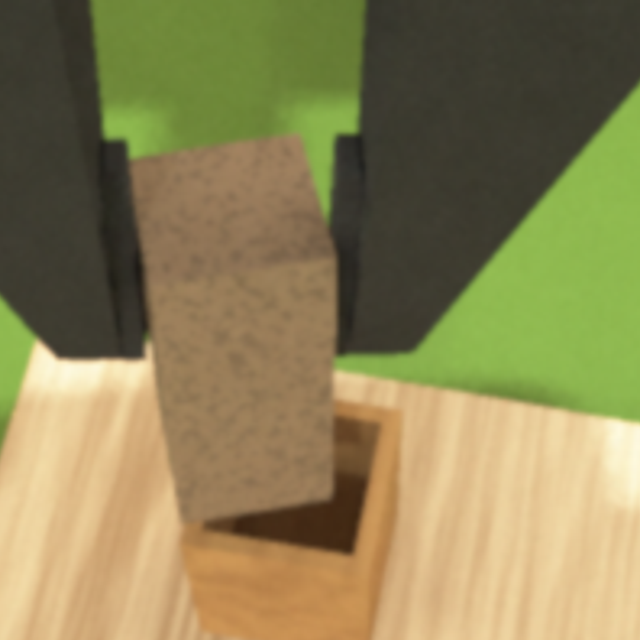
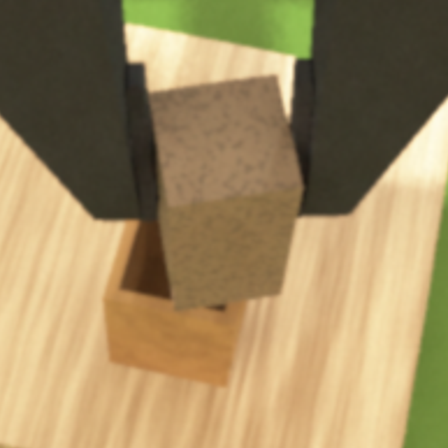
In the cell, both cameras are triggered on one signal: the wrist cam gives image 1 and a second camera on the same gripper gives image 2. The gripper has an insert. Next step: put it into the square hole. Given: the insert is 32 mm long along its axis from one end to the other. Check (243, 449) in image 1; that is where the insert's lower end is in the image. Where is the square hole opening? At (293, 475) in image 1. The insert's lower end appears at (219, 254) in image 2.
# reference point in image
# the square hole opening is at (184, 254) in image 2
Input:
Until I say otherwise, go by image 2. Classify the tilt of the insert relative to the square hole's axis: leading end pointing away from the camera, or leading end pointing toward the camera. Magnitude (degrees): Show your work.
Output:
If it were straight, the insert would be seen about 29° from end-on
It's seen about 22° from end-on
Its tail end leans 29 - 22 = 7° toward the camera, so its leading end points away from the camera
=> away, 7°
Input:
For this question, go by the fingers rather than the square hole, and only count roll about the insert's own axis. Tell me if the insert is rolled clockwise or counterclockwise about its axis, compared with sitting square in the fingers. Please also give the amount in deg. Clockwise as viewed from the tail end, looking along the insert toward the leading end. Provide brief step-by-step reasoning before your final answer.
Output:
Across its leading end, its midline runs from (166, 262) to (271, 246)
Square in the fingers, that would run from (165, 254) to (272, 253)
So it's rolled about 9° counterclockwise
=> counterclockwise, 9°
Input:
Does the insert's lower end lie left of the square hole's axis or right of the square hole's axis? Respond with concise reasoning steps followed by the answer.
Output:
Leading end at (219, 254), square hole at (184, 254)
Gap along the axis ≈ 2.7 mm
Pushed straight in, it lands at (218, 264)
Its miss has a component of 34.4 px right
Scale that way ≈ 7.54 px/mm
Offset = 34.4 / 7.54 = 4.6 mm
=> right
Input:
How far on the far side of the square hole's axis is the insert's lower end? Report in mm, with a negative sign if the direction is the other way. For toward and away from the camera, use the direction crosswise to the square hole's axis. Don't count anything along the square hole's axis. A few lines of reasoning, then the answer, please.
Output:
Image 2: leading end at (219, 254), square hole at (184, 254)
Image 1: leading end at (243, 449), square hole at (293, 475)
Let g be the gap along the axis, d the offset away from image 2's camera, and s the offset to the right in image 2
s ≈ 4.6 mm
In image 2 it looks 0.2 mm out along the axis: 0.48 g + 0.87 d - 0.03 s = 0.2
In image 1 it looks 2.7 mm out along the axis: 0.47 g - 0.88 d + 0.09 s = 2.7
Solving: g = 2.8 mm, d = -1.1 mm
=> -1.1
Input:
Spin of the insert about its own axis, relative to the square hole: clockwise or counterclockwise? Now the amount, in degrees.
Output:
counterclockwise, 23°
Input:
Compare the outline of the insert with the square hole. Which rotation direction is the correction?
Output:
Clockwise
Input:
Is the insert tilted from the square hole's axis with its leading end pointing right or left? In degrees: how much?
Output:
right, 1°
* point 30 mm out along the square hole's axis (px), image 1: (278, 291)
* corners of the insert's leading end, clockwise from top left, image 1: (158, 403), (302, 380), (331, 499), (180, 524)
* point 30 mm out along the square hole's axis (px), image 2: (189, 123)
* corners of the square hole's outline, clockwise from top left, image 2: (145, 199), (247, 221), (224, 312), (118, 289)
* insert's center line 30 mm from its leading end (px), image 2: (223, 146)
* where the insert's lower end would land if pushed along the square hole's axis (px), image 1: (244, 463)
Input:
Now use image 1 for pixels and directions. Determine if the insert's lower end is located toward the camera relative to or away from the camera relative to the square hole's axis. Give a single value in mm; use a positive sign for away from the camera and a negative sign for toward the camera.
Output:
+1.8
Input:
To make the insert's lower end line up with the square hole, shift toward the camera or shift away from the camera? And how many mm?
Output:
toward, 1.8 mm
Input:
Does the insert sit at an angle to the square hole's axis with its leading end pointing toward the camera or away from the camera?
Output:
toward
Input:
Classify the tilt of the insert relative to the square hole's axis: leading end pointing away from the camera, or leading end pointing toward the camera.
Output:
toward
